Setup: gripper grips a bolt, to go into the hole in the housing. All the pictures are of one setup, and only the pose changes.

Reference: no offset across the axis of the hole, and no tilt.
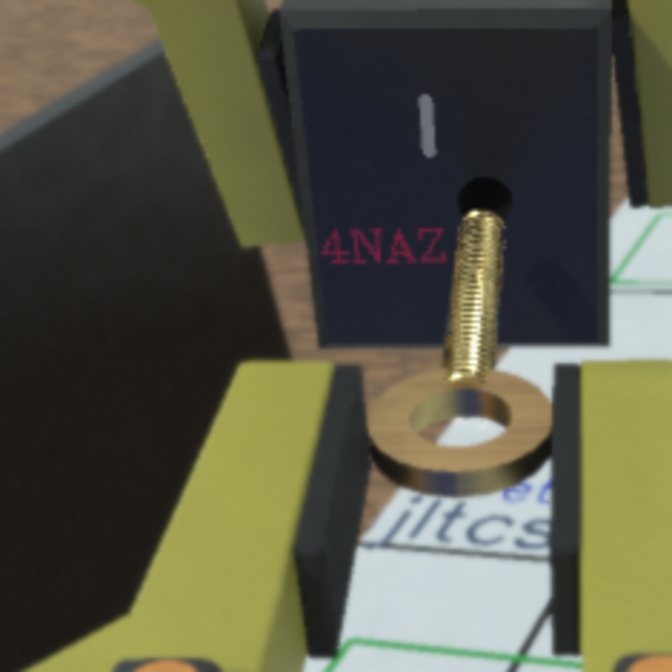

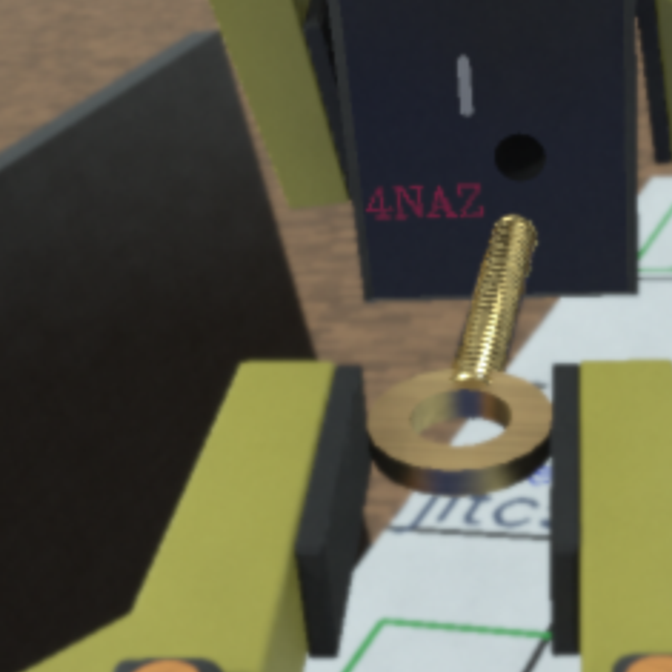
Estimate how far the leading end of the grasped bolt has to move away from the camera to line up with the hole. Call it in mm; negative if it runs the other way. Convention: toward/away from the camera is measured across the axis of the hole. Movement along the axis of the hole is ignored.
0

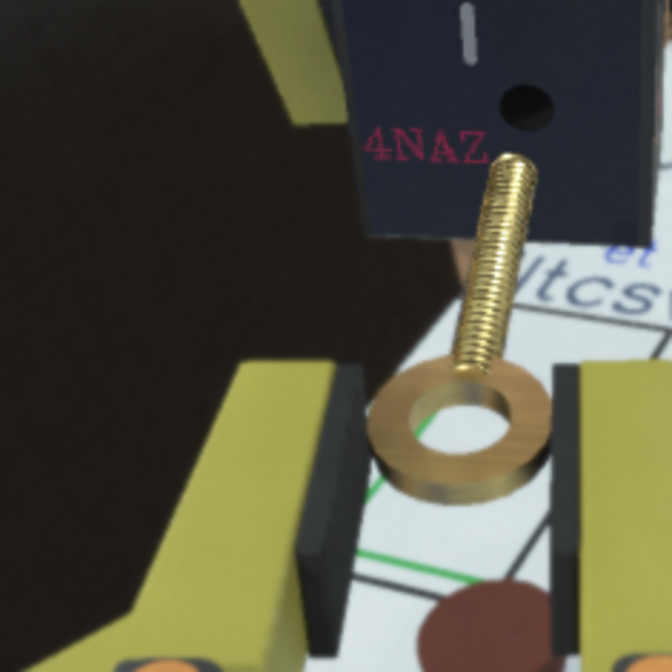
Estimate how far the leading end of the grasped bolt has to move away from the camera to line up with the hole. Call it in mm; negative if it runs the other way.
0

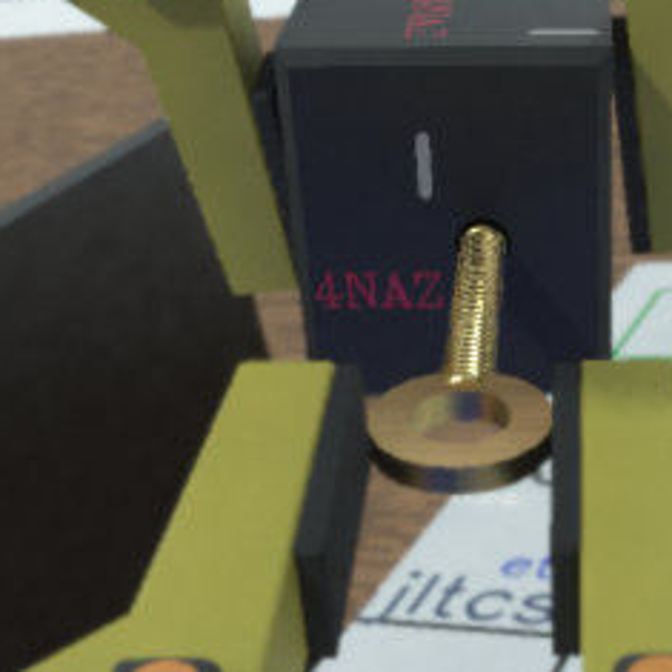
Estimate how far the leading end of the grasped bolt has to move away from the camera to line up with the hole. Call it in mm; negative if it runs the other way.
0

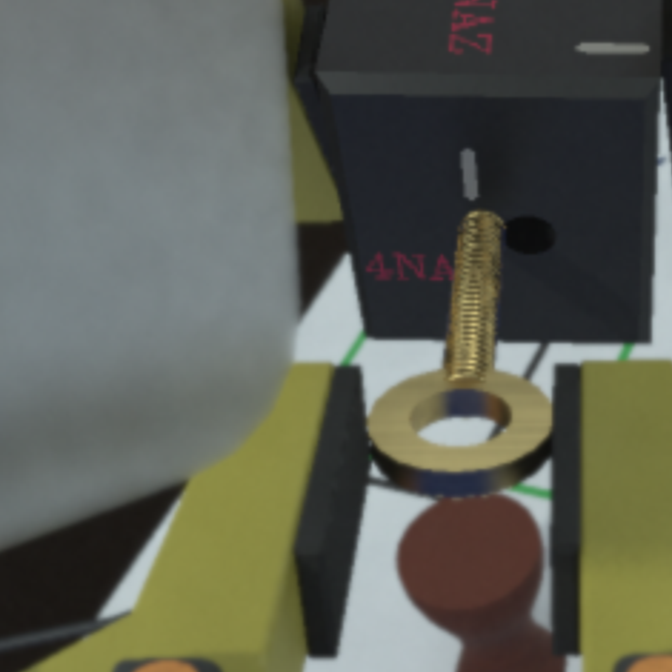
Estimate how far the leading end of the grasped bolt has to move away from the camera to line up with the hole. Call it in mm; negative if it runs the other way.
+3

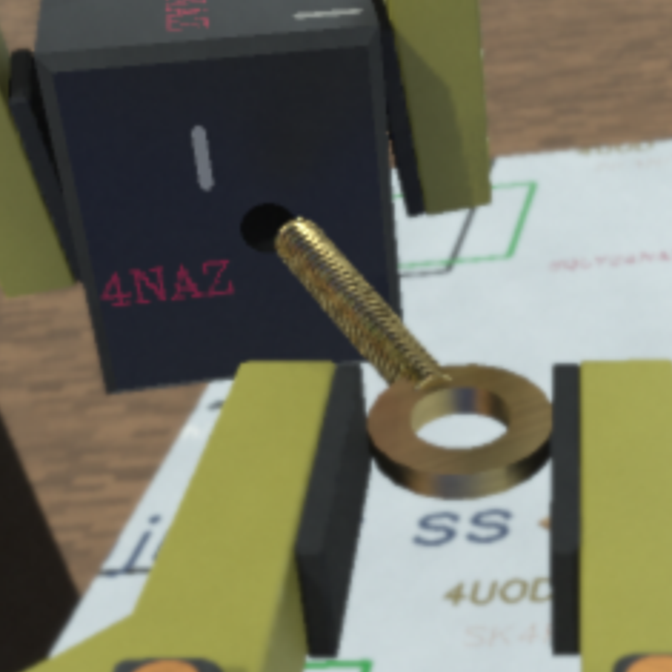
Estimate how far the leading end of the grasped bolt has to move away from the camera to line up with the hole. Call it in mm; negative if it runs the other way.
+3

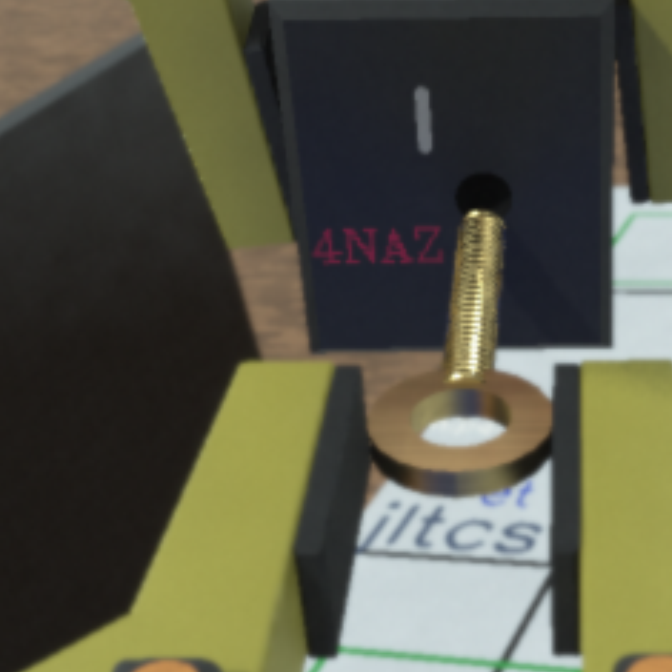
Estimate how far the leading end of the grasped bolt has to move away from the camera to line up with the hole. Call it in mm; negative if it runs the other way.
-3
